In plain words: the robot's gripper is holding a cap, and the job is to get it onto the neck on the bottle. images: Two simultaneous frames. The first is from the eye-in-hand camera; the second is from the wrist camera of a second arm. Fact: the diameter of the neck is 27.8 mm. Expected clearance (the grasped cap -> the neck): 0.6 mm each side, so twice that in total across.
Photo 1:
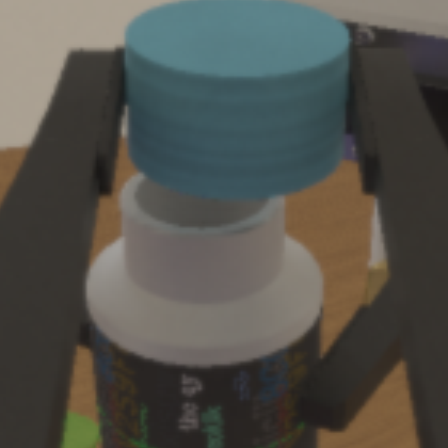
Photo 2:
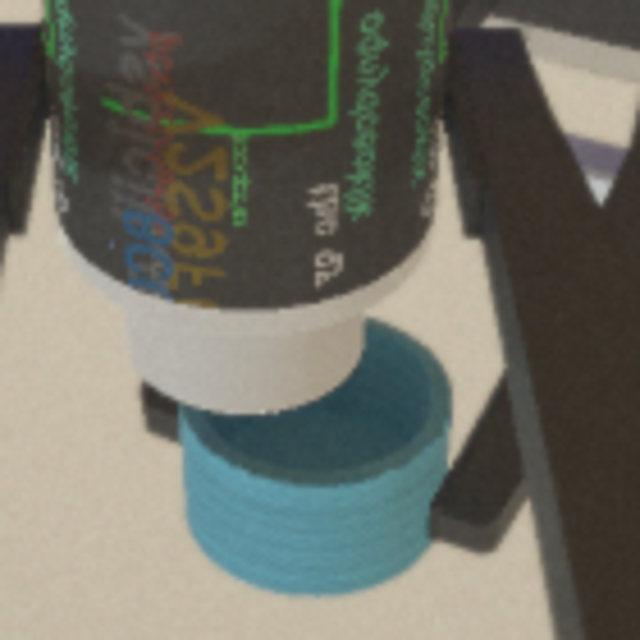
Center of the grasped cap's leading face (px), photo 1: (235, 148)
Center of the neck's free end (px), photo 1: (202, 193)
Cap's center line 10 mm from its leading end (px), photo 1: (236, 91)
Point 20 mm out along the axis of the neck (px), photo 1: (199, 85)
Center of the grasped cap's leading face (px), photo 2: (316, 391)
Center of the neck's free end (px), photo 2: (244, 337)
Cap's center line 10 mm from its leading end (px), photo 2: (315, 449)
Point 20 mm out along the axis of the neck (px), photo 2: (243, 458)
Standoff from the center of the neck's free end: 0.0129 m
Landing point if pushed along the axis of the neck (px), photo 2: (319, 311)
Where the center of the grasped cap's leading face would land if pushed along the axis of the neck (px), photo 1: (235, 218)
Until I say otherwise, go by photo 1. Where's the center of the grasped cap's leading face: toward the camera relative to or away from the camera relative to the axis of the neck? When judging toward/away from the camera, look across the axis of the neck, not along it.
Toward
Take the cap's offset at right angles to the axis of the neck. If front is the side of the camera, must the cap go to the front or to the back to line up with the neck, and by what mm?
To the back, 8.5 mm.
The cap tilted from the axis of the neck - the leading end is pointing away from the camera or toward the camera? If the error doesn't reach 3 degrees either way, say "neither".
neither
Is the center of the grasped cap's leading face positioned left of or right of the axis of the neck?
Right
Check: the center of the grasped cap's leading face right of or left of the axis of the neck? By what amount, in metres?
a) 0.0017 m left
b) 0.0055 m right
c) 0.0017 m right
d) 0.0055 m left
b
